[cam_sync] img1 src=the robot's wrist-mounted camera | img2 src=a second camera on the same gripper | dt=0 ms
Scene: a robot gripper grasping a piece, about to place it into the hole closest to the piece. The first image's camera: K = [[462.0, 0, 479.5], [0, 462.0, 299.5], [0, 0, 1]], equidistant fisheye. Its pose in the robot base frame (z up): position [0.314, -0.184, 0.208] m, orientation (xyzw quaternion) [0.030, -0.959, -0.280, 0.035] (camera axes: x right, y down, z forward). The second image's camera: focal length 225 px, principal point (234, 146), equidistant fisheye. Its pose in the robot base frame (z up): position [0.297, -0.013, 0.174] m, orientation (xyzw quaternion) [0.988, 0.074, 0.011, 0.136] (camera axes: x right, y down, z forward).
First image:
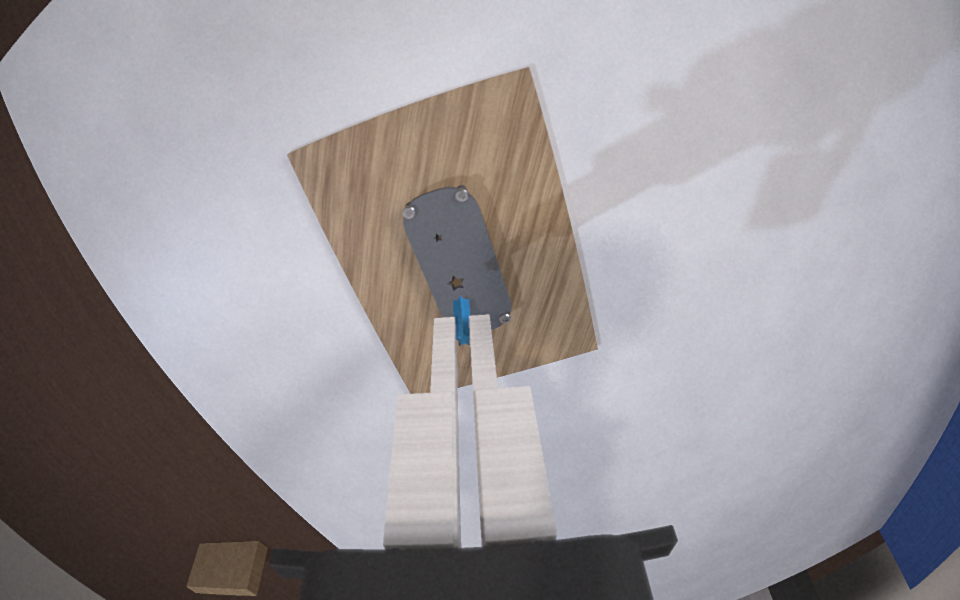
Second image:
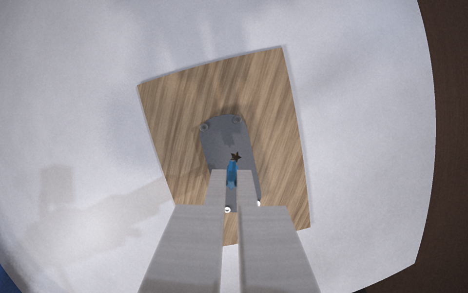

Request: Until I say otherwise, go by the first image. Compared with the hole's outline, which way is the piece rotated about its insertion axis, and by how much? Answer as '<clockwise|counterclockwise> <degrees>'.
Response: clockwise 14
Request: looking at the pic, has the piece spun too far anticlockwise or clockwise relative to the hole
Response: clockwise
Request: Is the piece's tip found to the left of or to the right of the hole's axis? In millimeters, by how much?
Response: right, 2.1 mm
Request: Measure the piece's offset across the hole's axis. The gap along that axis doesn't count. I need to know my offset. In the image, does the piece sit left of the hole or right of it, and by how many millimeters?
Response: Right of it, 2.1 mm
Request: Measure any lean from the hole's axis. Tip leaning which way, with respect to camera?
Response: Away from the camera.
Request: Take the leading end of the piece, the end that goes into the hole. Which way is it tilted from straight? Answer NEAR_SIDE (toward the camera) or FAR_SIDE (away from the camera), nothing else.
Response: FAR_SIDE
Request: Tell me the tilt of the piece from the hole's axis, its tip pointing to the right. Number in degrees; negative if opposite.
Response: -1
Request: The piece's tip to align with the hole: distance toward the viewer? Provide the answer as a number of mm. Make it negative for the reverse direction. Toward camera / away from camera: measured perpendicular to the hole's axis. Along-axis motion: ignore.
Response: +0.1
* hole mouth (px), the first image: (456, 283)
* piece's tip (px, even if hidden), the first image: (460, 301)
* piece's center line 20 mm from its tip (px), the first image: (462, 325)
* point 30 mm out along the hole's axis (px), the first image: (456, 317)
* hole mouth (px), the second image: (235, 157)
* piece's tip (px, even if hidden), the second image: (232, 164)
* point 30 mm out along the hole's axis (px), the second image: (235, 171)
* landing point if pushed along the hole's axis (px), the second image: (232, 156)
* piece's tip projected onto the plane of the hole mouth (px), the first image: (460, 283)
